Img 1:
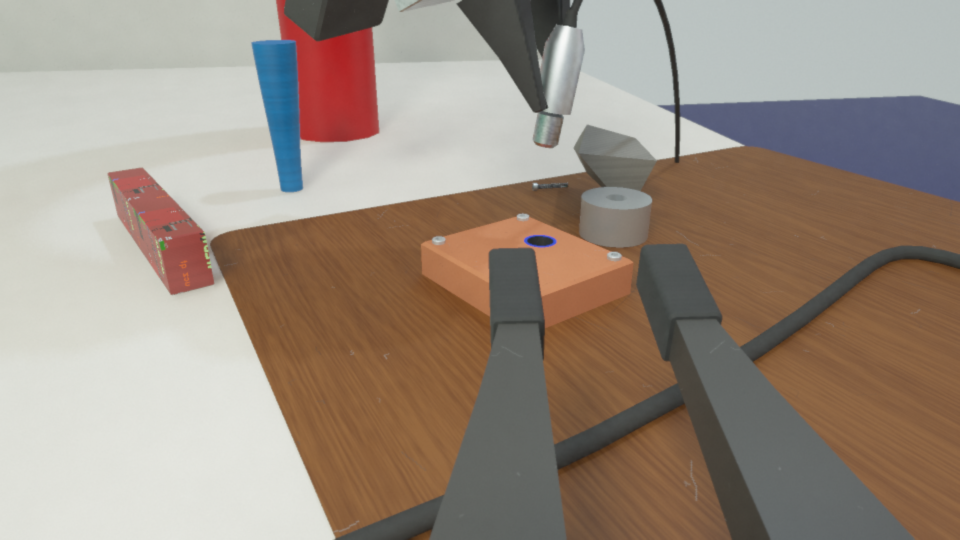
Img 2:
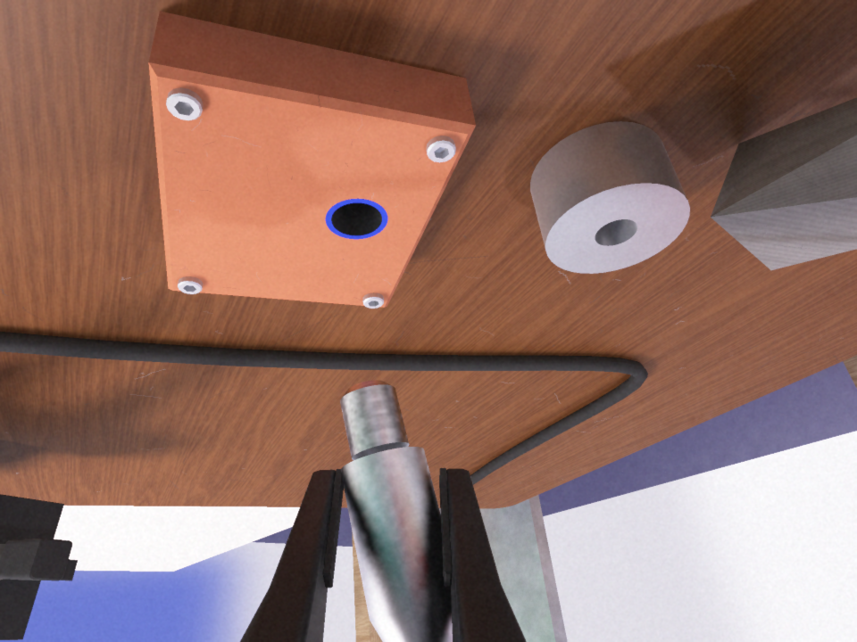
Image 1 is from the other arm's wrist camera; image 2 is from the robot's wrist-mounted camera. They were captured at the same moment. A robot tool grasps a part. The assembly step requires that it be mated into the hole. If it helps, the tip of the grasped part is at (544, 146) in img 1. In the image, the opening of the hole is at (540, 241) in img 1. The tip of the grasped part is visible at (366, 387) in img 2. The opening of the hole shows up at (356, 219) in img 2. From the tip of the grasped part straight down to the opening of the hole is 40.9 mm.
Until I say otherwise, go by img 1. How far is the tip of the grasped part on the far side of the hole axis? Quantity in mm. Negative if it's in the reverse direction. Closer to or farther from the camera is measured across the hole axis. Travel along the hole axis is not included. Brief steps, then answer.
Img 1: tip at (544, 146), hole at (540, 241)
Img 2: tip at (366, 387), hole at (356, 219)
Let g be the gap along the axis, d the offset away from img 1's camera, and s the offset to the right in img 1
s ≈ 0.0 mm
In img 1 it looks 37.9 mm out along the axis: 0.93 g + 0.38 d = 37.9
In img 2 it looks 0.0 mm across the axis (right is positive): 0.84 d + 0.54 s = 0.0
Solving: g = 40.8 mm, d = 0.0 mm
Final answer: 0.0
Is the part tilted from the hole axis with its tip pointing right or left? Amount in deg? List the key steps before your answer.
Tip at (544, 146)
30 mm back along its center line: (560, 68)
If it were straight, that would be at (547, 68)
The difference has a component of 12.9 px right
At about 2.64 px/mm, that's 12.9 / 2.64 = 4.9 mm
Its tail end leans asin(4.9 / 30) = 9° that way, so its tip points left
Final answer: left, 9°
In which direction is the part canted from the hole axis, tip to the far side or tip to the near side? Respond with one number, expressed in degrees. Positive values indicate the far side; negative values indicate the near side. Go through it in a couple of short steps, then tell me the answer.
If it were straight, the part would be seen about 76° from end-on
It's seen about 81° from end-on
Its tail end leans 81 - 76 = 5° to the far side, so its tip points to the near side
Final answer: -5
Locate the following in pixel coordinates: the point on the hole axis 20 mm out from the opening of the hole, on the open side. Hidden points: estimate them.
(542, 196)
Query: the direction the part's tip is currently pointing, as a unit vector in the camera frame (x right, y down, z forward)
[-0.17, 0.92, 0.35]
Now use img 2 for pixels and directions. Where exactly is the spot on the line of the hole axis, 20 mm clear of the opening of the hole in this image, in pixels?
(361, 294)
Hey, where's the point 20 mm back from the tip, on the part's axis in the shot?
(390, 494)
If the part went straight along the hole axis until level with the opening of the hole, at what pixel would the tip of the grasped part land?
(356, 219)
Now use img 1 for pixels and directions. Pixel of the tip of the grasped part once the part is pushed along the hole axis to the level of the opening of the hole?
(540, 241)
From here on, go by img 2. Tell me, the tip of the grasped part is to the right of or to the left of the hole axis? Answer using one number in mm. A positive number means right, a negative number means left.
0.0
